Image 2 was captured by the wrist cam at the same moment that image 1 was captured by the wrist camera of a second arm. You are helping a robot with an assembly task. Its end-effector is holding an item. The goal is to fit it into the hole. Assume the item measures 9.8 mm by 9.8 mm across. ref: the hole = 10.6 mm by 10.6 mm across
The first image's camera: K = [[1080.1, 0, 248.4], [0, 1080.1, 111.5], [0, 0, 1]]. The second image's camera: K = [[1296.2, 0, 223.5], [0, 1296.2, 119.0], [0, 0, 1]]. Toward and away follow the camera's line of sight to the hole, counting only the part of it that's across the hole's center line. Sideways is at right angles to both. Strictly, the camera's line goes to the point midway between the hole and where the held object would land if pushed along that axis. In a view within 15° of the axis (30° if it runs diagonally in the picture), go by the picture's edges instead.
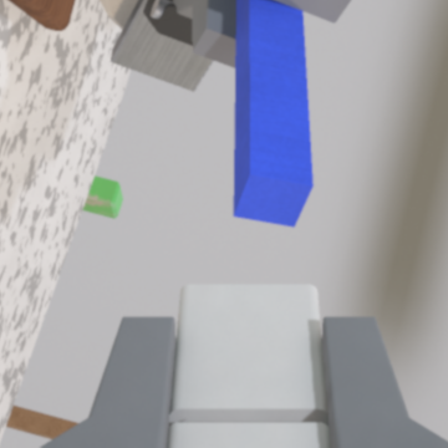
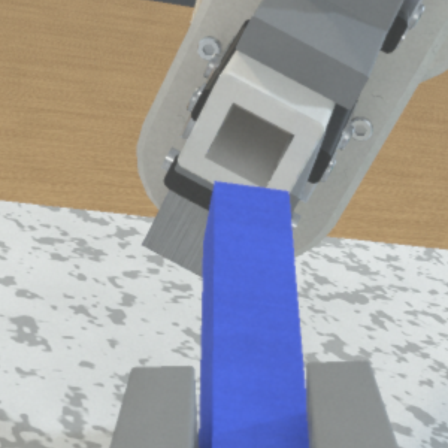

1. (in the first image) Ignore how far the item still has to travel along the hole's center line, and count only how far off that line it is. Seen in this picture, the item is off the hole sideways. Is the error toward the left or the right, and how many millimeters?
Toward the right, 3.7 mm
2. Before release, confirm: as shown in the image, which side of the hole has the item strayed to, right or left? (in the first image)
Right
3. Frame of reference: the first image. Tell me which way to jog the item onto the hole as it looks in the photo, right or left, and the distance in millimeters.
Left, 3.7 millimeters
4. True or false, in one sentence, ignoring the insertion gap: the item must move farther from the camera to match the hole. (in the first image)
True, it must move farther from the camera.
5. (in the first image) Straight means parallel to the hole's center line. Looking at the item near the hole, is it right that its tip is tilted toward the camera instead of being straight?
No
